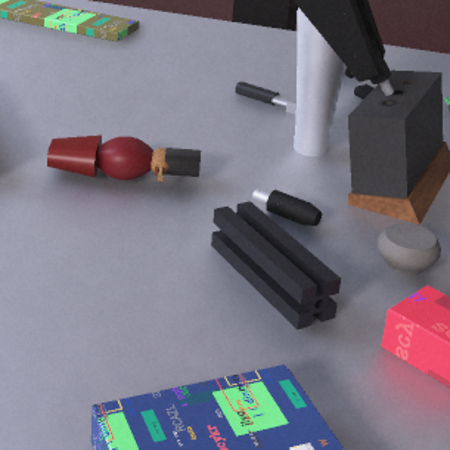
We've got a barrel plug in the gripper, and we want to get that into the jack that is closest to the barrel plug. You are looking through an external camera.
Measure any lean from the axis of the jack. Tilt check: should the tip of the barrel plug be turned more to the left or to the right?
left

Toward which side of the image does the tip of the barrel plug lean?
Right
